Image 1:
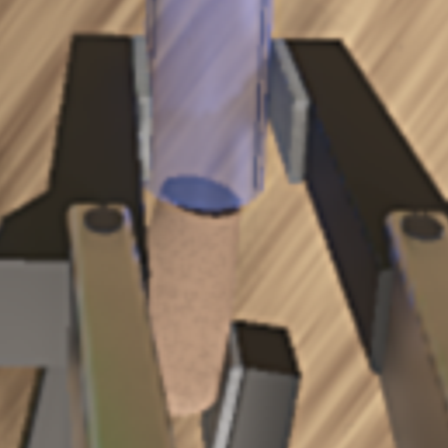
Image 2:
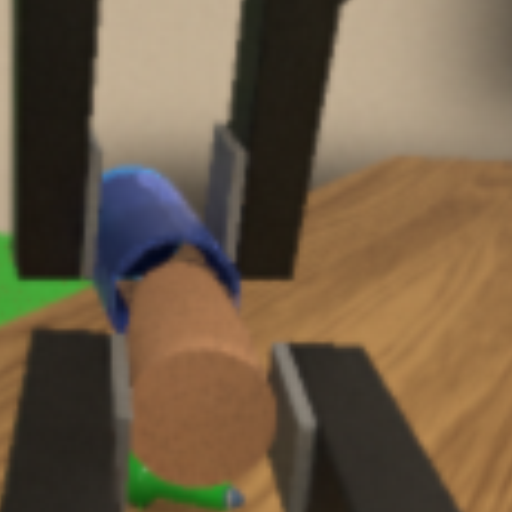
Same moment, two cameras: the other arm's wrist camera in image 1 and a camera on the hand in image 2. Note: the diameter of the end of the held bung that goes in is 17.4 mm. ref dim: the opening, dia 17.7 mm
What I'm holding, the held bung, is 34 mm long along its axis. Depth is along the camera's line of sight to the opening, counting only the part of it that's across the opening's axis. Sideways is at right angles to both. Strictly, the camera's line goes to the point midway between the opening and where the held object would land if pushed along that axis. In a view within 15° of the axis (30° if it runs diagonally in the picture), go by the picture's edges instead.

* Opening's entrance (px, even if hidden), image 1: (201,181)
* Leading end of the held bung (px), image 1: (201,195)
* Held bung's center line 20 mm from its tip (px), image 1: (179,303)
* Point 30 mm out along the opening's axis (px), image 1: (195,348)
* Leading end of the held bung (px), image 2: (178,306)
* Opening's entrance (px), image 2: (174,299)
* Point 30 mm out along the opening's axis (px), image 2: (227,386)
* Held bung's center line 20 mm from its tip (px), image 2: (190,367)
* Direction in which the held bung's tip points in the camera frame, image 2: [0.03, -0.26, 0.97]
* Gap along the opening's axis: 2.6 mm
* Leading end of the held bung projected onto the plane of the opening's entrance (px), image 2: (174,300)
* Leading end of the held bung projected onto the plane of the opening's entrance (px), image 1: (201,181)
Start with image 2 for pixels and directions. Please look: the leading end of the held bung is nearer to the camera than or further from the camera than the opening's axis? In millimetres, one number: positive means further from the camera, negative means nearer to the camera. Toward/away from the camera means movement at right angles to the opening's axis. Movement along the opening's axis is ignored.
+0.1
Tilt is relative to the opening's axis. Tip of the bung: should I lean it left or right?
Left.
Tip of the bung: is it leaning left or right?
Right.
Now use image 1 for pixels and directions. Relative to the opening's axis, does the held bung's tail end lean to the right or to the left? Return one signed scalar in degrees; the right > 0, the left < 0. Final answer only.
-9
